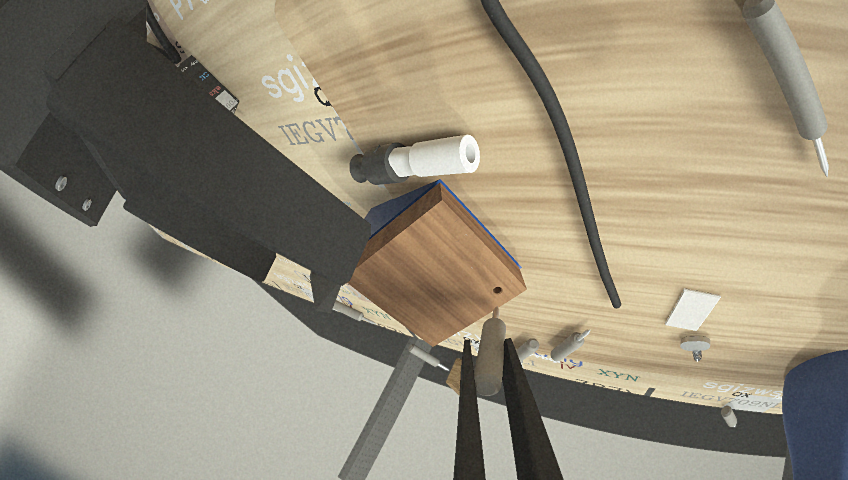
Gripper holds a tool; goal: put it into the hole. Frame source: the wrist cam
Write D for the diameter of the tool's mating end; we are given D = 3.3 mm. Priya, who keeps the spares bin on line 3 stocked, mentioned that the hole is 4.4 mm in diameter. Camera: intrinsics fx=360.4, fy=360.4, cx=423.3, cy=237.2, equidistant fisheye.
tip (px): (496, 306)
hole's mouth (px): (497, 290)
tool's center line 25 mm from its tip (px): (493, 332)
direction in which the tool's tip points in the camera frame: [0.24, -0.29, 0.93]
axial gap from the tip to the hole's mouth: 3 mm
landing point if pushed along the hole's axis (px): (496, 302)
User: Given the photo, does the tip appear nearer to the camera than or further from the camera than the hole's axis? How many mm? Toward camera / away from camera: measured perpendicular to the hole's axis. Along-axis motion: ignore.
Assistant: 8 mm further
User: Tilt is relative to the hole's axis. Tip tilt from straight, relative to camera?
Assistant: 19° away from the camera.
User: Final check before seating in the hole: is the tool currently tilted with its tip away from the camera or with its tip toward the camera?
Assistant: It is tilted with its tip 19° away from the camera.
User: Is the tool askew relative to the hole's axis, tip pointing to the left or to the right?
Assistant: right
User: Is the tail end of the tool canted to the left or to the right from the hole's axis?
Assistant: left
